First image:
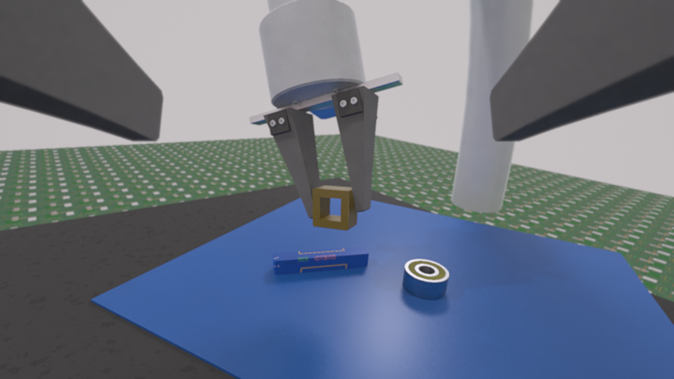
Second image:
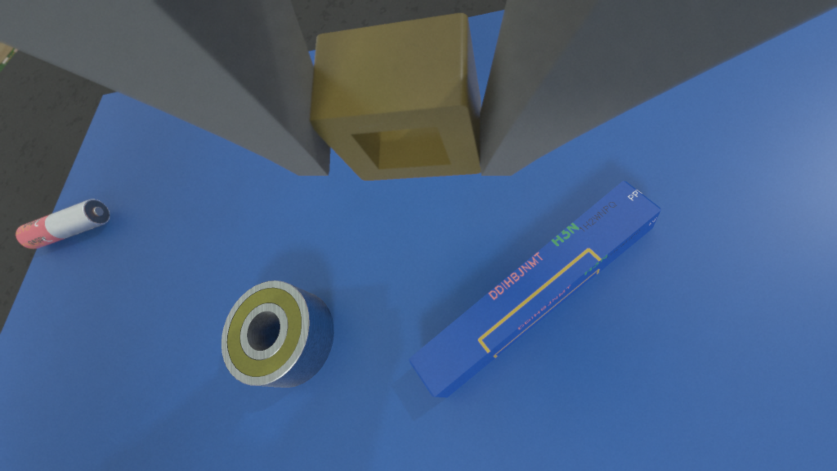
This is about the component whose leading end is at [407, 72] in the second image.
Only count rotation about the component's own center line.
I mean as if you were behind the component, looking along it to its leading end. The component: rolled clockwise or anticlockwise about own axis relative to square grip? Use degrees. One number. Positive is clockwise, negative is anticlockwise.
-13
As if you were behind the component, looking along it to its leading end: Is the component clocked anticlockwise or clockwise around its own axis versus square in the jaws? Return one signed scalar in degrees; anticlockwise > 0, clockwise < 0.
13
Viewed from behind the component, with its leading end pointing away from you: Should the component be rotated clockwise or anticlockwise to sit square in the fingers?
clockwise
